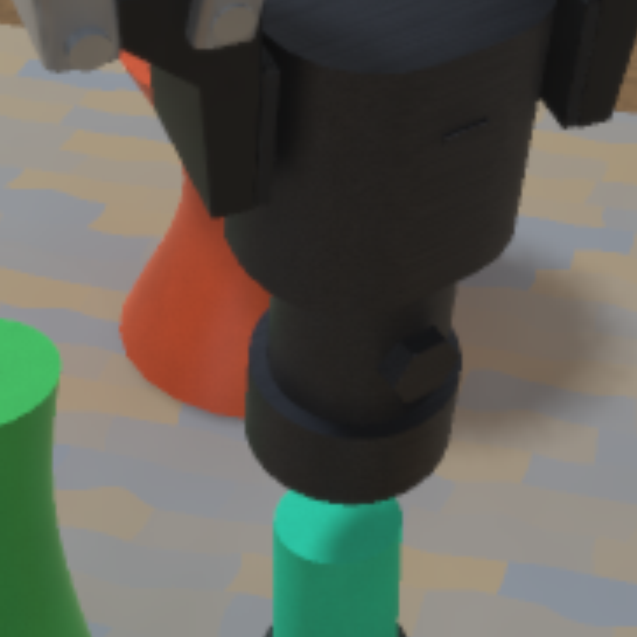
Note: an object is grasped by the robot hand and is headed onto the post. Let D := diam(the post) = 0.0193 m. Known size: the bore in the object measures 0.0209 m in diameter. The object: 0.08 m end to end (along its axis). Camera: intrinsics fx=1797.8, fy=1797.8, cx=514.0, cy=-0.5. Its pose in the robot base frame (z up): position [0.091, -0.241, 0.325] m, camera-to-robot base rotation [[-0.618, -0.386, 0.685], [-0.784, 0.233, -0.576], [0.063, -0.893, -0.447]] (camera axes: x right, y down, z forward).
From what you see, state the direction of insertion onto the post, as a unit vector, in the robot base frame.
[0.00, 0.00, -1.00]
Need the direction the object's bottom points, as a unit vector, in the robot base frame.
[0.18, -0.06, -0.98]
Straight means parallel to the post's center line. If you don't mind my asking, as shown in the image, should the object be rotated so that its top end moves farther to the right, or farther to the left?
Its top end should move 3° farther to the left.
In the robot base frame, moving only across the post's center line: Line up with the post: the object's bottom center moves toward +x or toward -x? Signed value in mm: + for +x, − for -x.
2
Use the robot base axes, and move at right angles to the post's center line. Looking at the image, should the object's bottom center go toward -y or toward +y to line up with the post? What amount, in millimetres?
0 mm
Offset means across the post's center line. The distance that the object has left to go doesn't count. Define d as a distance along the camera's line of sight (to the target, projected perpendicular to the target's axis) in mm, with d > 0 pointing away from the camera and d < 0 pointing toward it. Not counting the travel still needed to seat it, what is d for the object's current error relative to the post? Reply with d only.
-2
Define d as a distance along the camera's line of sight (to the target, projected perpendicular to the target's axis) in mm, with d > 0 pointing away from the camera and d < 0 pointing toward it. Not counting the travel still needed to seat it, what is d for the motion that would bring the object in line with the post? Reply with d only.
2
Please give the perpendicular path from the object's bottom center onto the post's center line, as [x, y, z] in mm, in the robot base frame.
[2.2, -0.2, 0.0]
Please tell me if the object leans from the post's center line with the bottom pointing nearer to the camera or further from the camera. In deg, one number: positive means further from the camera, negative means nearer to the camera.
11
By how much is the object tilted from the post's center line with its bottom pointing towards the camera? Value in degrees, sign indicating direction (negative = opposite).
-11
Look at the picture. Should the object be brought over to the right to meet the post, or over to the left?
left
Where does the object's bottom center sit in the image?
(348, 420)
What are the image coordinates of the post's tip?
(338, 517)
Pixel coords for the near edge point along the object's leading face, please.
(345, 506)
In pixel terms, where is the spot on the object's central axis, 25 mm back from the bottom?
(362, 301)
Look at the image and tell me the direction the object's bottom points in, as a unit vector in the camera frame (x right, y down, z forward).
[-0.13, 0.79, 0.60]
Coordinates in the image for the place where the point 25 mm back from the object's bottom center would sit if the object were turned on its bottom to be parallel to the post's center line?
(352, 278)
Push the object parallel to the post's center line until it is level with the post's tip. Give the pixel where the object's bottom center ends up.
(345, 526)
